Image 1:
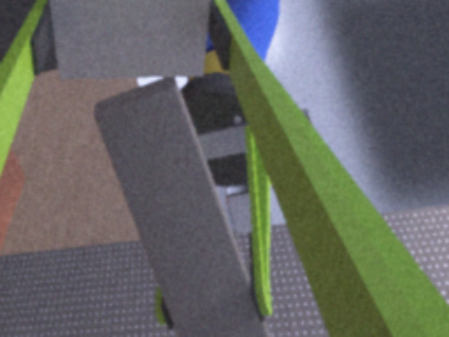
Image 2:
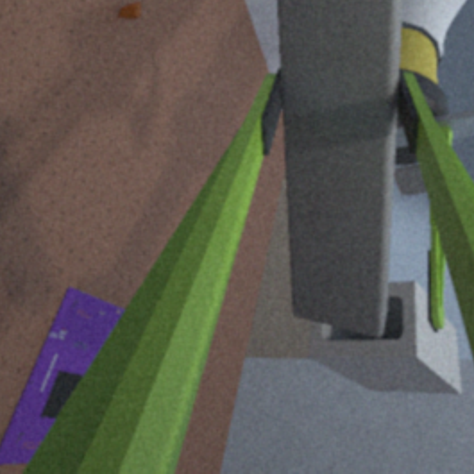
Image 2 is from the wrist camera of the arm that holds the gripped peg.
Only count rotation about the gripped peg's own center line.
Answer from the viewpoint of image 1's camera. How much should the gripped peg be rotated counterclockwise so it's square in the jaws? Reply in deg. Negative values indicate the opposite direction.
-15
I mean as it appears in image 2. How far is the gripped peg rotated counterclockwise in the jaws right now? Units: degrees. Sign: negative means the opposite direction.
-15
